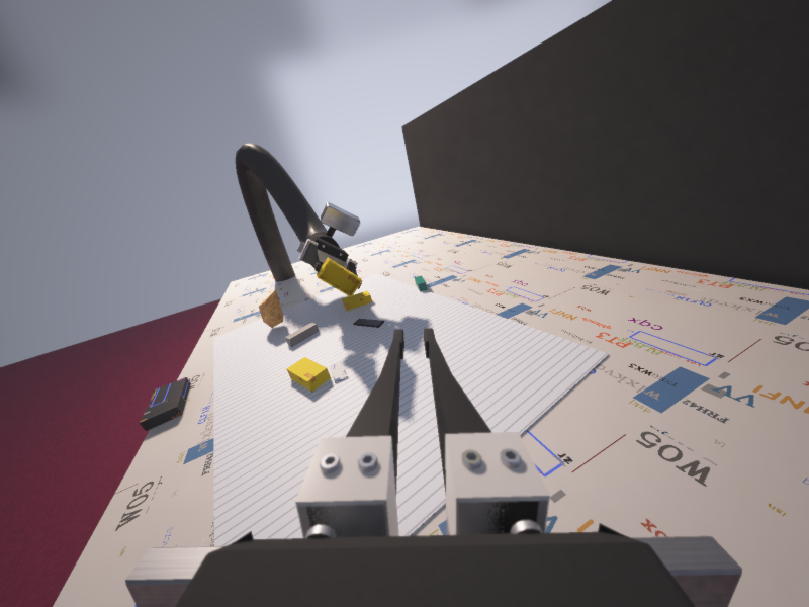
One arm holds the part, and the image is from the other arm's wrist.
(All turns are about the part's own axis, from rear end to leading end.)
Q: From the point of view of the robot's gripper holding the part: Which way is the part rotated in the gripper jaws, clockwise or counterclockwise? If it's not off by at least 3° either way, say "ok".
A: counterclockwise
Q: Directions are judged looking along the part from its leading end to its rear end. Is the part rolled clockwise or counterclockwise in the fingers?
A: clockwise
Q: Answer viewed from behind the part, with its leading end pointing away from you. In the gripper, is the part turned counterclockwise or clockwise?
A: counterclockwise
